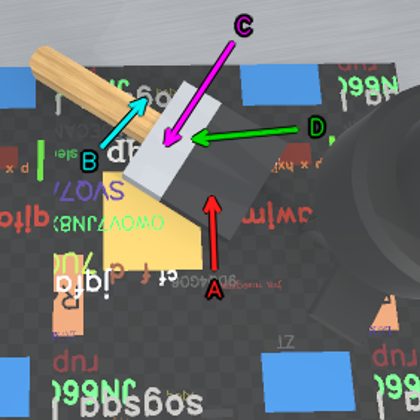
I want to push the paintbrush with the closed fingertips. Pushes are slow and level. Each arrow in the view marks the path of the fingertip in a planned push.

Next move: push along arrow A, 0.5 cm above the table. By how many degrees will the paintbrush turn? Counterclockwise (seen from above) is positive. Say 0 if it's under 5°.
13
